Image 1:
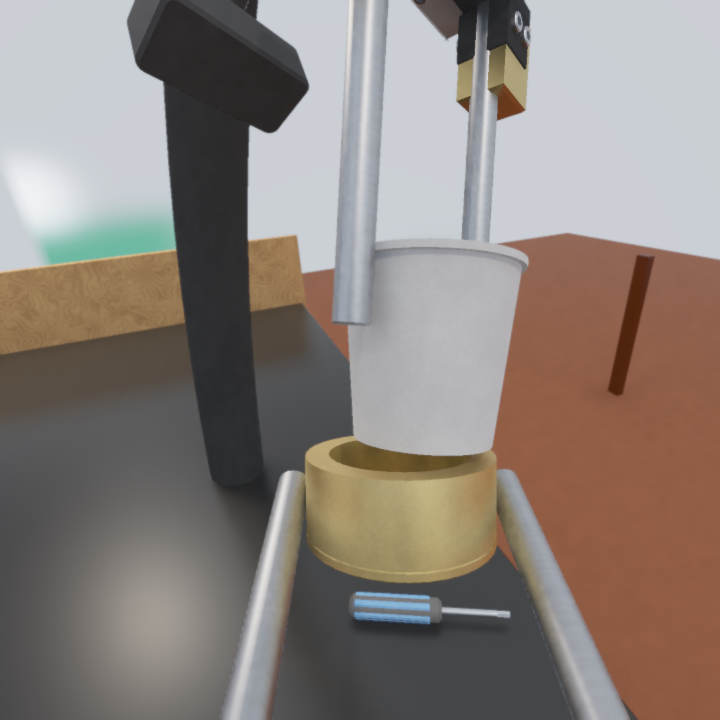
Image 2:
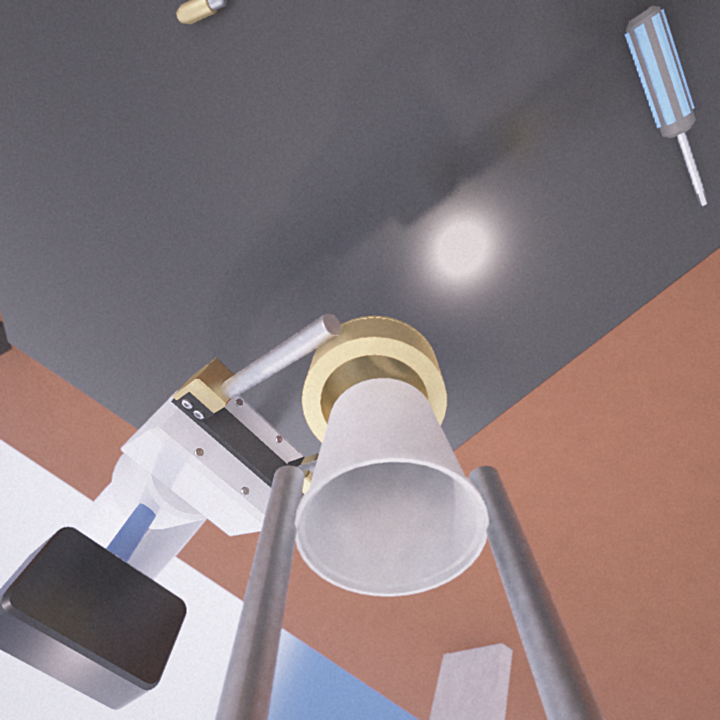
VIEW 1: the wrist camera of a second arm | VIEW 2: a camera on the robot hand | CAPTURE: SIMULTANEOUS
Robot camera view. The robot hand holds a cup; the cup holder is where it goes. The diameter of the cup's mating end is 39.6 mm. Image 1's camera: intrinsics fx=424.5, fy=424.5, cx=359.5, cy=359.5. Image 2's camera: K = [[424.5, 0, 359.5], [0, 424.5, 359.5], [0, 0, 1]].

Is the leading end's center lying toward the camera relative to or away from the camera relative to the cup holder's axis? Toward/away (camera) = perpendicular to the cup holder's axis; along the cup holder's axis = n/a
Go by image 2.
away

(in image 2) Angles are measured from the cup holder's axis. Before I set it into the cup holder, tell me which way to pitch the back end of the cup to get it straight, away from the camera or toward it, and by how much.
Toward the camera by 3°

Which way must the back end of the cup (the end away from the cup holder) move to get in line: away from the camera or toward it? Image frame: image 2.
Toward it

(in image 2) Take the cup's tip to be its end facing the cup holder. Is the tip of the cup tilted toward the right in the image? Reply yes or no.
no

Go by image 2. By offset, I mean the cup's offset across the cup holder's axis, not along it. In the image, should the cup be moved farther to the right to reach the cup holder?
No
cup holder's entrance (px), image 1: [399, 451]
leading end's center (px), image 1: [421, 438]
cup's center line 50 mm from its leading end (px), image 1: [430, 267]
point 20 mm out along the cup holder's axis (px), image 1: [398, 384]
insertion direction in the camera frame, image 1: [0.01, 1.00, 0.03]
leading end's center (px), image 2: [381, 423]
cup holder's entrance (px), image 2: [374, 404]
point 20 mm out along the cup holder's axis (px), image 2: [373, 434]
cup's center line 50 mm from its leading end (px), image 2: [391, 530]
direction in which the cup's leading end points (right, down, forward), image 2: [-0.01, -0.45, 0.89]
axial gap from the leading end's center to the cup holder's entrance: 4 mm
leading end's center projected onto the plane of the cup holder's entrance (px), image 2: [381, 417]
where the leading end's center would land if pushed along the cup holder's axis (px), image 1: [421, 453]

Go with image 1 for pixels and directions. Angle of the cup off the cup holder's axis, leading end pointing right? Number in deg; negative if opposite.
-3

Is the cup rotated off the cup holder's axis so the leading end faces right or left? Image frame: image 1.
left
